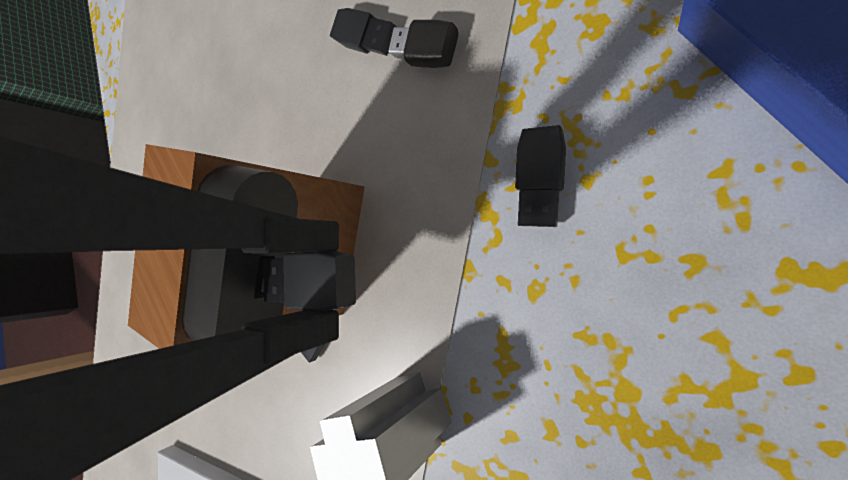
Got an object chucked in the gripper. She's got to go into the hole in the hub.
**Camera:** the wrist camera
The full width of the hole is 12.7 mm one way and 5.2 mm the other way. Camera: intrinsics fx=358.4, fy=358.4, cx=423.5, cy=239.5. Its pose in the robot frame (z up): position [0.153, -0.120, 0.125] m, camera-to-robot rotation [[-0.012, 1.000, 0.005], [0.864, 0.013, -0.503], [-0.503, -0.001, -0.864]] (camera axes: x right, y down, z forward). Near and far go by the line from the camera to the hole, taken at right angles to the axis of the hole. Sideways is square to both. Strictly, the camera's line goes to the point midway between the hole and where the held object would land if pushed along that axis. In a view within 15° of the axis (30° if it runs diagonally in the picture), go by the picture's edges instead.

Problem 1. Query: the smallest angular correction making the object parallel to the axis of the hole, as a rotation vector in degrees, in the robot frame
[-5, 1, -15]

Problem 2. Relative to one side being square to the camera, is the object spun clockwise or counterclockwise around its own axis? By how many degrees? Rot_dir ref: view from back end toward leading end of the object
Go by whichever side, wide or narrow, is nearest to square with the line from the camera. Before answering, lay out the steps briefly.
Across its leading end, its midline runs from (269,258) to (270,300)
Square to the camera, that would run from (271,258) to (268,300)
So it's rolled about 5° counterclockwise
Answer: 5° counterclockwise

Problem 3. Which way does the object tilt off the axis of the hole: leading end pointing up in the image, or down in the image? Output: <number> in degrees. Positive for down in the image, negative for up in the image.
12

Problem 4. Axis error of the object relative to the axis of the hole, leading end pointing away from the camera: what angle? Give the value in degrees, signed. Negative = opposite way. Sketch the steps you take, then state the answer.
Leading end at (270,279)
30 mm back along its center line: (340,280)
If it were straight, that would be at (347,311)
The difference has a component of 15.0 px towards the camera
At about 2.6 px/mm, that's 15.0 / 2.6 = 5.8 mm
Its back end leans asin(5.8 / 30) = 11° that way, so its leading end points away from the camera
Answer: 11

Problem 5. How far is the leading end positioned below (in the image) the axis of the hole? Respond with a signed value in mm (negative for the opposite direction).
0.1

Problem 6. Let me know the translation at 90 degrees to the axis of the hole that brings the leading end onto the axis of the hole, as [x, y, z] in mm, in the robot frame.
[0.0, 0.0, -0.2]

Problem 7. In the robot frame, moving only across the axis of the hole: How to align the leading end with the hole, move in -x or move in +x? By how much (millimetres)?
0.0 mm

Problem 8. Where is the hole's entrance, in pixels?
(264,277)

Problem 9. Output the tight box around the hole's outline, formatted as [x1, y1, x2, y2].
[253, 255, 275, 299]

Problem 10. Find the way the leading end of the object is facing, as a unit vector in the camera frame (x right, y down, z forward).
[-0.81, 0.06, 0.58]

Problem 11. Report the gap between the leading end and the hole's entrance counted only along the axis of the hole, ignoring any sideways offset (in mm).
2.9

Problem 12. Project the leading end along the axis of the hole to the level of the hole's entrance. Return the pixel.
(263,277)
